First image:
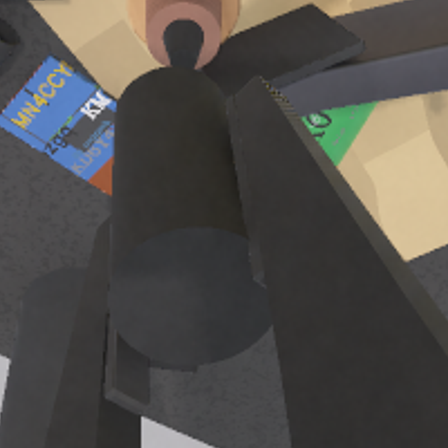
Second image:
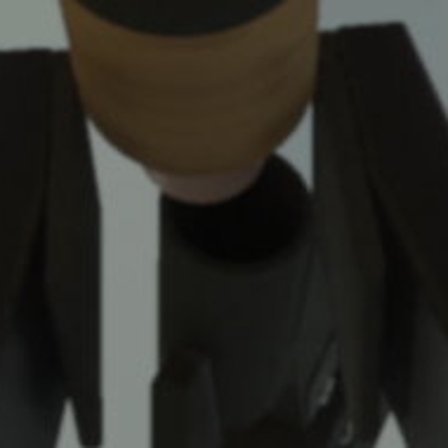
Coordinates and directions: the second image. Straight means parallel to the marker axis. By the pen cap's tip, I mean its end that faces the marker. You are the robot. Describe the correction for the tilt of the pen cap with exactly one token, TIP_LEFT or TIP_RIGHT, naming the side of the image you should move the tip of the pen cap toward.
TIP_LEFT

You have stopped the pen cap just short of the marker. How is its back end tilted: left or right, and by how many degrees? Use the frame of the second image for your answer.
Left, 4°

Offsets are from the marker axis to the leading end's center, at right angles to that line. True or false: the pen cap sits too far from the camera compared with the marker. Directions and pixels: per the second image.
True

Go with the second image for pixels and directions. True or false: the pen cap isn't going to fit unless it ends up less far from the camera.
True

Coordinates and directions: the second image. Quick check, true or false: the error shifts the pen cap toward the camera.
False

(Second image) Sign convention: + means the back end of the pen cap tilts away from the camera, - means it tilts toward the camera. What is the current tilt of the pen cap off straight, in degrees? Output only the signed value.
-6

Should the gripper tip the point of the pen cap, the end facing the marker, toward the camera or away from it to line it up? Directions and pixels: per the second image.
Toward the camera

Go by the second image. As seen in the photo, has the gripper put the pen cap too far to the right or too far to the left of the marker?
It has put it too far to the right.

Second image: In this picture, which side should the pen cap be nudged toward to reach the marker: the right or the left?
It should be nudged toward the left.

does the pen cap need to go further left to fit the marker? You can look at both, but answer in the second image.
yes
